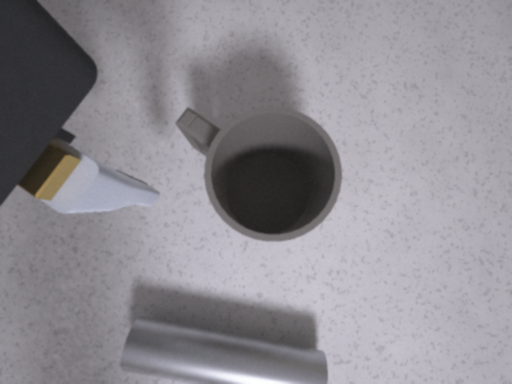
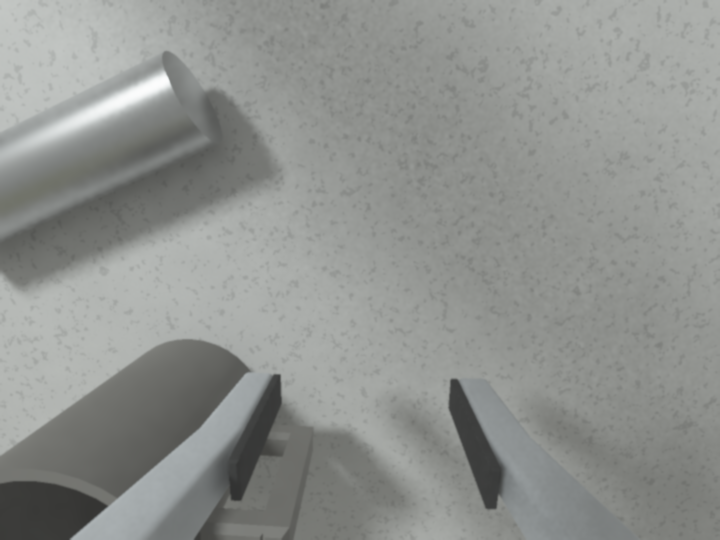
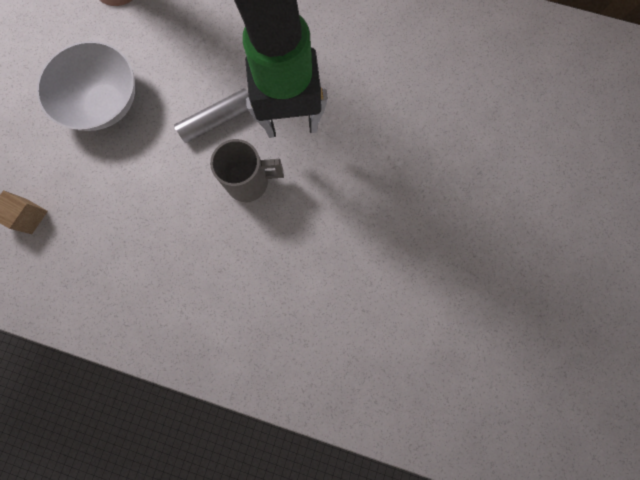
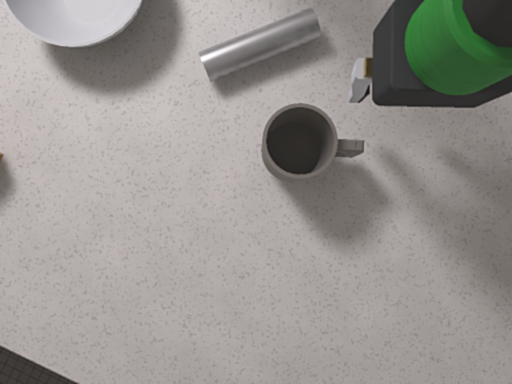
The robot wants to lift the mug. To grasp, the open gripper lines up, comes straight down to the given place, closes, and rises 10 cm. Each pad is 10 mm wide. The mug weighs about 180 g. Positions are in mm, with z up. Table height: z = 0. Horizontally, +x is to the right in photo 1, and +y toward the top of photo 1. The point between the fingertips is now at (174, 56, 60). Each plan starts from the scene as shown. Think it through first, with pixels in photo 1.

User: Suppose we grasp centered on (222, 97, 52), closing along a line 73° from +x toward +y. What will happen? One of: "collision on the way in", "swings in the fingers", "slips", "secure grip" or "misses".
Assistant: Open fingertips: (180, 142) and (205, 70)
Their height above the table: 52 mm
Way in: clear.
The fingers overlap it by 18 mm from their tips.
They meet a corner or a slope.
That's too steep for friction to hold.
Answer: slips

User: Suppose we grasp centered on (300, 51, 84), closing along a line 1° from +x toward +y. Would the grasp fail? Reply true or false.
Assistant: Open fingertips: (284, 167) and (385, 165)
Their height above the table: 84 mm
Way in: clear.
Between the pads: nothing. They close 2 mm short of it.
Answer: true

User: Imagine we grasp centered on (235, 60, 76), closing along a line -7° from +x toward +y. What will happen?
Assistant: Open fingertips: (159, 147) and (253, 158)
Their height above the table: 76 mm
Way in: clear.
The fingers overlap it by 6 mm from their tips.
Width at the pads: 6 mm
Once gripped, the pads press on it head-on.
Weight: about 180 g
Center of mass: (261, 181), 27 mm horizontally from the middle of where it's gripped
The pads can hold that.
Answer: It's held firmly, and lifts cleanly.

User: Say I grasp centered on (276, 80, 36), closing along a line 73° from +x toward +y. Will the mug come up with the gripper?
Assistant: Open fingertips: (267, 175) and (288, 105)
Their height above the table: 36 mm
Way in: clear.
The fingers overlap it by 46 mm from their tips.
Width at the pads: 3 mm
Once gripped, the pads press on it head-on.
Weight: about 180 g
Center of mass: (261, 181), 31 mm horizontally from the middle of where it's gripped
The pads can hold that.
Answer: Yes.

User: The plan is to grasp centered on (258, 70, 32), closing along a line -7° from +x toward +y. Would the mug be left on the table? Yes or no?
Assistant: Open fingertips: (215, 151) and (288, 159)
Their height above the table: 32 mm
Way in: a finger hits the mug at (313, 128).
Answer: Yes

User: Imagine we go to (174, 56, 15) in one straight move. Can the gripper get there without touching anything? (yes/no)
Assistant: Path of the gripper's tip: (105, 166) to (136, 180)
Height above the table: 60 mm to 15 mm
Nothing is in the way.
Answer: yes
